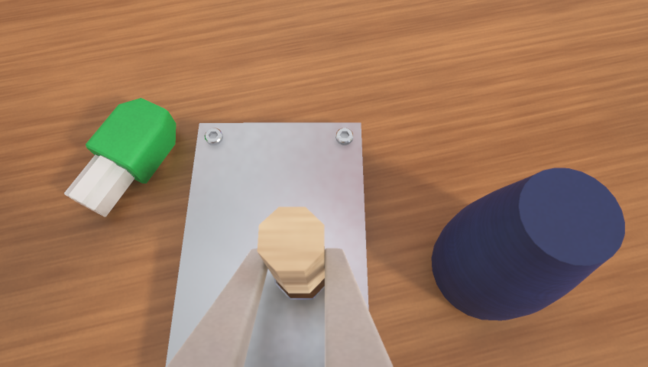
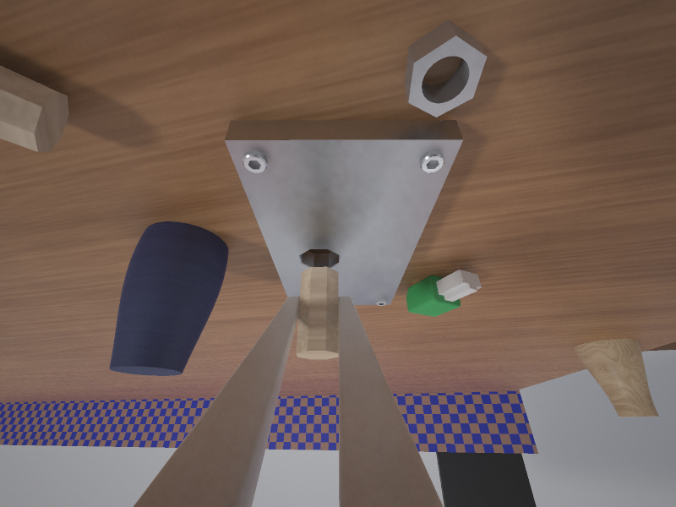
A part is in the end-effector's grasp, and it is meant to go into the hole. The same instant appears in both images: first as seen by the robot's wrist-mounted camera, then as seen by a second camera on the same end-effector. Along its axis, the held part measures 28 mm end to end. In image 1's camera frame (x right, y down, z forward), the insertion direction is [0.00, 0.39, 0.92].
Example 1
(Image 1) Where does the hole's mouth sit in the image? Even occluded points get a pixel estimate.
[302, 271]
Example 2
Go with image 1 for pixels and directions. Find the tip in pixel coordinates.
[299, 267]
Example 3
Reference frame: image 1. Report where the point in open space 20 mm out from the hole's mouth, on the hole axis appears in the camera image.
[297, 254]
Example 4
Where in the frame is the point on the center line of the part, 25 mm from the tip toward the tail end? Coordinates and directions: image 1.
[292, 242]
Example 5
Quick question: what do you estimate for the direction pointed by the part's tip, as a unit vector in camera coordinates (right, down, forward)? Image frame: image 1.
[0.01, 0.39, 0.92]
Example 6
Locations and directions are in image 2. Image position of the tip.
[320, 275]
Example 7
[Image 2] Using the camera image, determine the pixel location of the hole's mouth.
[320, 259]
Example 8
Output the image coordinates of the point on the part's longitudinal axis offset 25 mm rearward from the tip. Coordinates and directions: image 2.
[318, 344]
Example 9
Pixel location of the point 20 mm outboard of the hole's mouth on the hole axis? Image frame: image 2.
[318, 309]
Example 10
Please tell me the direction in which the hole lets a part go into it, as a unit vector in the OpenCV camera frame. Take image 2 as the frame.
[0.00, -0.86, 0.52]
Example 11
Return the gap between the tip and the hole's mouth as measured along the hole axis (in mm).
6.8 mm
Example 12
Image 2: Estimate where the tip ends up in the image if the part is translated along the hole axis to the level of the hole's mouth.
[320, 259]
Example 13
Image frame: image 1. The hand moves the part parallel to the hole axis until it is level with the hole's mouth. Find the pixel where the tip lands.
[301, 272]
